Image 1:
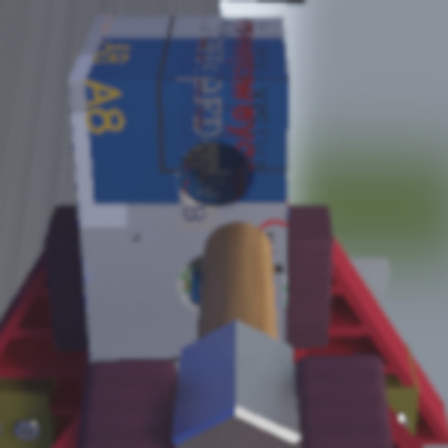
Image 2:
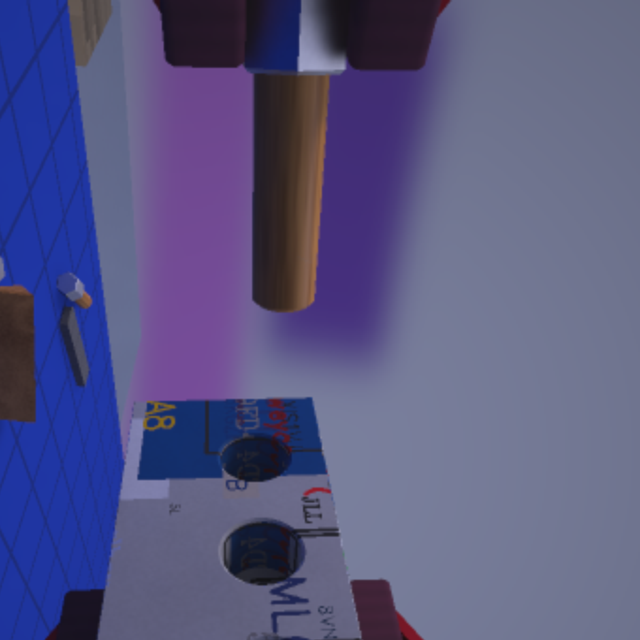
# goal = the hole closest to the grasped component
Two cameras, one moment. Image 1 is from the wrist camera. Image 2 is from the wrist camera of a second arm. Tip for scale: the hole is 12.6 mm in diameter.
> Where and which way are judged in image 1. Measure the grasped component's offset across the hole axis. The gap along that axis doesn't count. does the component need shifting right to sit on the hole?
no

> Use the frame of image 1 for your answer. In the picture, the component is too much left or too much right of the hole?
Too much right

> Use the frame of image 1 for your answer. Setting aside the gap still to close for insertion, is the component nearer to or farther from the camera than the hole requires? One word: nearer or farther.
nearer

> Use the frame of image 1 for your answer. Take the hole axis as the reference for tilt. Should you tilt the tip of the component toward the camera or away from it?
toward
